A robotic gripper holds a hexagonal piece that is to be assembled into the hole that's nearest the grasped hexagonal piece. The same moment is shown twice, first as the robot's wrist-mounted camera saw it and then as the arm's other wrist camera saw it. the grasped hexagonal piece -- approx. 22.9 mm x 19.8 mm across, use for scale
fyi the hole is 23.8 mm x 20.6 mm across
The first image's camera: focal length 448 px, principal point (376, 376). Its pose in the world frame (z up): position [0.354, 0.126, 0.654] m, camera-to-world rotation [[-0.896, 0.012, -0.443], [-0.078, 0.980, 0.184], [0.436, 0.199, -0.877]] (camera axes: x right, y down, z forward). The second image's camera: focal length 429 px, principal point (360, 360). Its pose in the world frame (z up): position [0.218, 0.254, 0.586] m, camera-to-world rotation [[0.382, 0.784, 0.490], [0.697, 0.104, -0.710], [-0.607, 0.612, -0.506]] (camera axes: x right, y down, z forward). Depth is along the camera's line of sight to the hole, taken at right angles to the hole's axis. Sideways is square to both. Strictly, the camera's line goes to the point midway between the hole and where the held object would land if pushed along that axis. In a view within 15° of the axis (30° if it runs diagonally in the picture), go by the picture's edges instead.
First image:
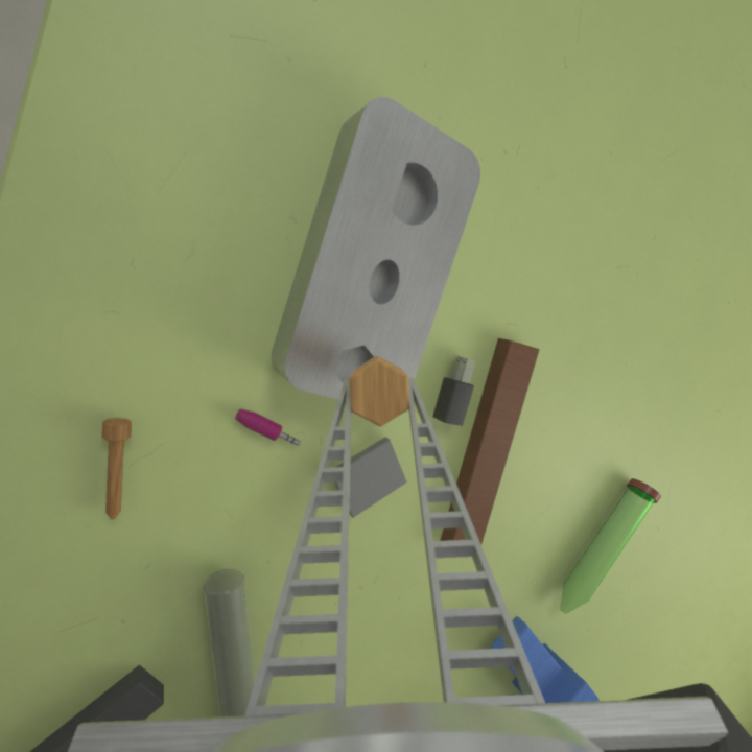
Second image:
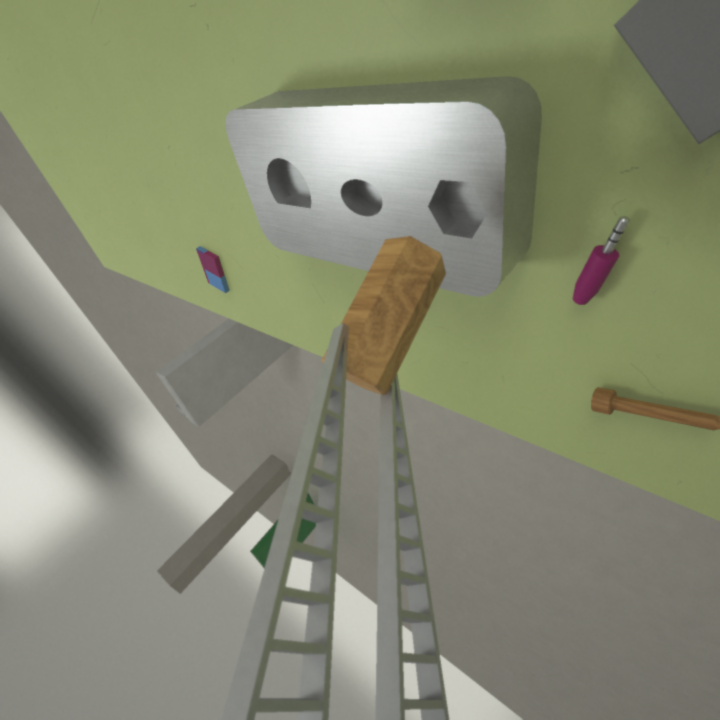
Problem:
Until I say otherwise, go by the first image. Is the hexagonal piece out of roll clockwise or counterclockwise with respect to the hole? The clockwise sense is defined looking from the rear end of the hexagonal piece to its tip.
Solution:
counterclockwise
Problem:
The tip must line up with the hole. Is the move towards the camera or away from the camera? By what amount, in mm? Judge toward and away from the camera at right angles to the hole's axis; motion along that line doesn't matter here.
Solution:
away, 2 mm
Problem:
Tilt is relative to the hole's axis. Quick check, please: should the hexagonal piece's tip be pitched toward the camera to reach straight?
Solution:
Yes
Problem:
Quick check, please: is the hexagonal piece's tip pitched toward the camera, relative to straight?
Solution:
No
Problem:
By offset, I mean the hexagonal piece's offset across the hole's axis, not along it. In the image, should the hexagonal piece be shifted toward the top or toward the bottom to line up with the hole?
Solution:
Toward the top
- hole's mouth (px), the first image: (357, 367)
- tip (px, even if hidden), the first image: (377, 381)
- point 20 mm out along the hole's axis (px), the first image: (374, 375)
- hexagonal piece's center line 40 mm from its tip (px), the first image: (379, 391)
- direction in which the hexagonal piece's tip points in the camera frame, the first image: [-0.01, -0.08, 1.00]
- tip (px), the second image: (417, 254)
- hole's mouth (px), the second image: (456, 209)
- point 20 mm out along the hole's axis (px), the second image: (426, 235)
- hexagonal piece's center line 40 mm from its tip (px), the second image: (362, 362)
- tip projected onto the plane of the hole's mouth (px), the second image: (459, 216)
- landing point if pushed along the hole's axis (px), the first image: (352, 369)
